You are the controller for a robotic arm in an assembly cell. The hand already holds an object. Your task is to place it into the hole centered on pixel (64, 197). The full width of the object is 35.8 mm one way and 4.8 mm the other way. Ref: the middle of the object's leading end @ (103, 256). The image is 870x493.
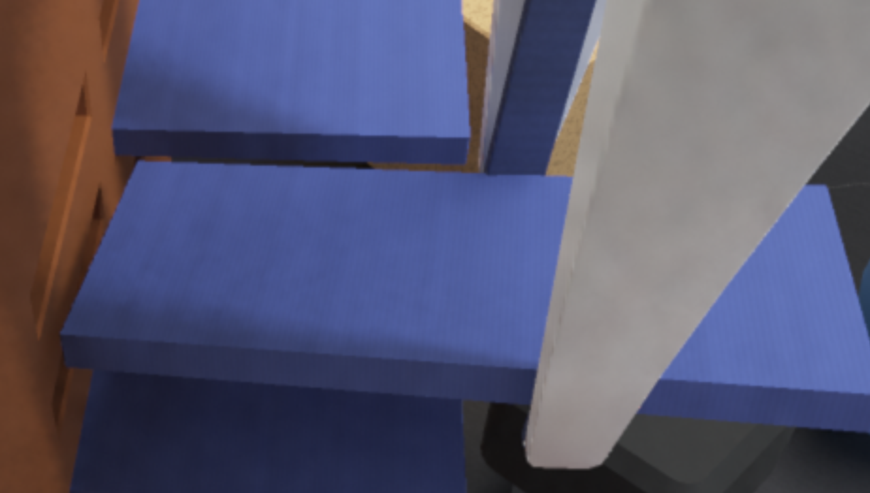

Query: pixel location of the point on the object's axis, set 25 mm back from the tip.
(309, 268)
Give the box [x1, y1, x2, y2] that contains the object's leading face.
[58, 161, 140, 367]
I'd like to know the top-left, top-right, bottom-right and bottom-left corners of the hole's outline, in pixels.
(85, 75), (91, 115), (39, 335), (31, 295)
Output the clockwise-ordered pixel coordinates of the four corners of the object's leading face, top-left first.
(136, 161), (140, 192), (64, 367), (58, 334)
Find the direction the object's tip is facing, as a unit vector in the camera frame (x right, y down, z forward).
[-0.96, -0.07, 0.26]
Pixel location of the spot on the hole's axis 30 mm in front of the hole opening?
(325, 205)
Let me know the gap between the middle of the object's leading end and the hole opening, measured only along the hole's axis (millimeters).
3.7
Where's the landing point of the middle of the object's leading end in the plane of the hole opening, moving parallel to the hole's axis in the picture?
(73, 255)
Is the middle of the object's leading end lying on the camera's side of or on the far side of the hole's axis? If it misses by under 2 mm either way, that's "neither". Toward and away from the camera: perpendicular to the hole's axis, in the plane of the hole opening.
Far side
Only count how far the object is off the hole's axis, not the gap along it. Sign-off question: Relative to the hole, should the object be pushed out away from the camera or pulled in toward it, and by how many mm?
In toward the camera, 7.0 mm
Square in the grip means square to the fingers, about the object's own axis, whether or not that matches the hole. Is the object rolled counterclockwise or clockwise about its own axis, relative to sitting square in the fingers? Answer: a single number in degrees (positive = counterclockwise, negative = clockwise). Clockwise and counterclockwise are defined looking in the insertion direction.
-10
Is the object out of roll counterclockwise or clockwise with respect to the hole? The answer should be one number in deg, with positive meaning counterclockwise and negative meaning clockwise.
-9
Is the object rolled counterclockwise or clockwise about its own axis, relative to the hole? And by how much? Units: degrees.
9° clockwise
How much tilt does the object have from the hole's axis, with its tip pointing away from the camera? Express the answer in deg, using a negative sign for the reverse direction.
7
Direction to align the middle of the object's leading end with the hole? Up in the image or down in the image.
Up
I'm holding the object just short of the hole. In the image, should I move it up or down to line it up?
up
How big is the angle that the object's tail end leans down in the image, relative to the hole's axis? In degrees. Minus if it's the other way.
1
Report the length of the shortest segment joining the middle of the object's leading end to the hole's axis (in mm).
9.8
